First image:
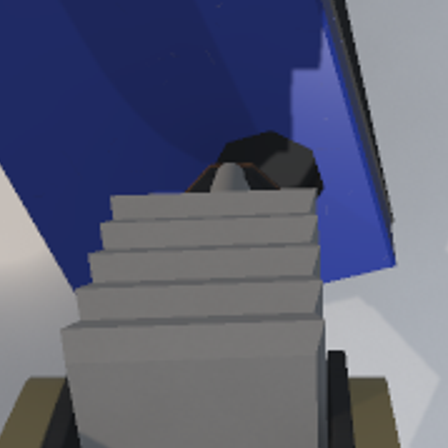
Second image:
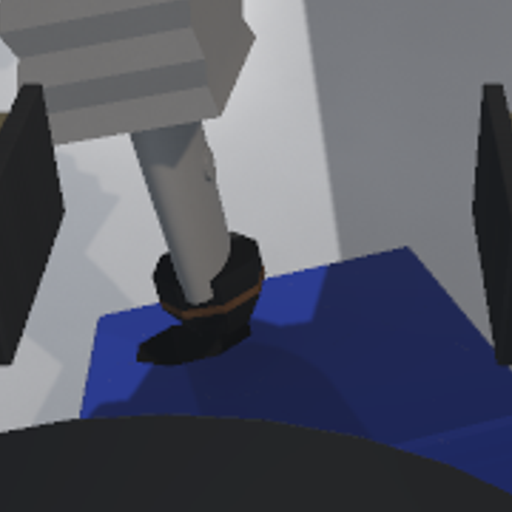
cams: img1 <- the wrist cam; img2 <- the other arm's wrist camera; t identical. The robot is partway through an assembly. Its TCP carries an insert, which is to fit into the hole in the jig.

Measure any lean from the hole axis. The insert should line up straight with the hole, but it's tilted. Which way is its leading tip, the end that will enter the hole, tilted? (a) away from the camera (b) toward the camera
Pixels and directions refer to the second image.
a
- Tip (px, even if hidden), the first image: (235,197)
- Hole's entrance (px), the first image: (266,183)
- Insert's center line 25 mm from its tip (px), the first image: (229,254)
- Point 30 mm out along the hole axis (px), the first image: (263,278)
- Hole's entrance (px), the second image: (194,339)
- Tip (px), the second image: (222,318)
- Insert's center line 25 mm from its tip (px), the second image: (188,200)
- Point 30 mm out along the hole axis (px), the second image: (159,186)
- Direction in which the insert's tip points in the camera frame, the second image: [0.20, 0.91, 0.36]
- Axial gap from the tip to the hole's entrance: 0.0030 m
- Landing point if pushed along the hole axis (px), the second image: (225,333)
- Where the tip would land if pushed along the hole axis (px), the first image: (236,188)
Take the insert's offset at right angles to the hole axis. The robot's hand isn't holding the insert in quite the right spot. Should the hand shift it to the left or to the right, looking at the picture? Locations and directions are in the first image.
It should shift it to the right.
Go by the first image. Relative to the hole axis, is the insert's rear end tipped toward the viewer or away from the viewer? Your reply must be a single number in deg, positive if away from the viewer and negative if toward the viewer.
-10.6
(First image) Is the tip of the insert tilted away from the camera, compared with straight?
Yes
